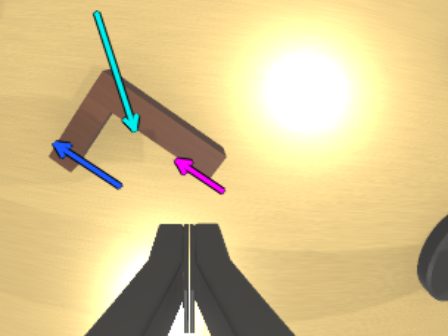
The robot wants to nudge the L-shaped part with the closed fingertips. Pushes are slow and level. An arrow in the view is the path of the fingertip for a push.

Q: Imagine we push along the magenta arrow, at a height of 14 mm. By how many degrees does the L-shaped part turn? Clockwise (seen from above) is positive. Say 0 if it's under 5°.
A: 0
